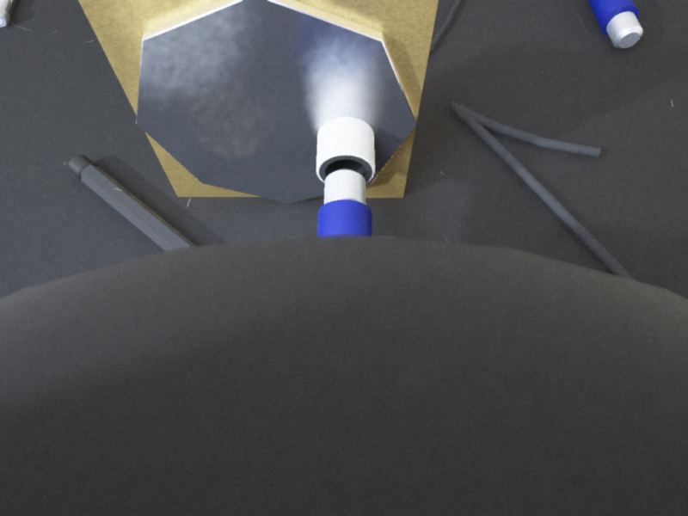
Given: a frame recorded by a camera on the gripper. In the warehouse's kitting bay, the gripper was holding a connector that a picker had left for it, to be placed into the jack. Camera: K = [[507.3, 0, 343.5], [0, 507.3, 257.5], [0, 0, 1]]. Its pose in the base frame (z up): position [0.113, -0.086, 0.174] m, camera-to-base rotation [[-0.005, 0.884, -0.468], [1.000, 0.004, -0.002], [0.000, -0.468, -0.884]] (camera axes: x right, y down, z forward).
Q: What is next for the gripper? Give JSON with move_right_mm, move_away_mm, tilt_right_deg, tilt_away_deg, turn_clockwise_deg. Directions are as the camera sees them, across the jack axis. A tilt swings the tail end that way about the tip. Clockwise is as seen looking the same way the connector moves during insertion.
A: {"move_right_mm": 0.1, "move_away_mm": -0.1, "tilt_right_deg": 0, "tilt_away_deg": -1, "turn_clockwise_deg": 0}
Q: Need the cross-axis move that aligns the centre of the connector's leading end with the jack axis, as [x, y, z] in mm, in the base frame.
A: [0.0, 0.1, 0.1]
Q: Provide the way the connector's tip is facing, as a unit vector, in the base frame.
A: [-1.00, 0.01, 0.01]
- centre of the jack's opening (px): [345, 172]
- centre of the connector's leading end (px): [345, 177]
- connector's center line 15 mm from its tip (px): [344, 216]
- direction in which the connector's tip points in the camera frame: [0.01, -0.89, 0.46]
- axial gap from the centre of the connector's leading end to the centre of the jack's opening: 2.1 mm
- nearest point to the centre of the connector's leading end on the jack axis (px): [345, 177]
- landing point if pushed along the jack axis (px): [345, 172]
